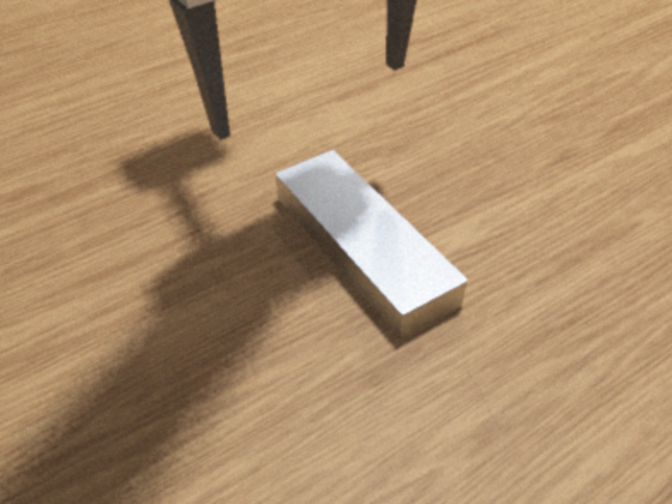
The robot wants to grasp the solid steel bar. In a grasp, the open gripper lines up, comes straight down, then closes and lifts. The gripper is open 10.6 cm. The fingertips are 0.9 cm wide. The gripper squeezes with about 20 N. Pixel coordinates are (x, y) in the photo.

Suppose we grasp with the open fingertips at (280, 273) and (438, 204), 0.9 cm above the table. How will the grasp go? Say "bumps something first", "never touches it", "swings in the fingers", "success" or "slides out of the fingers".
success
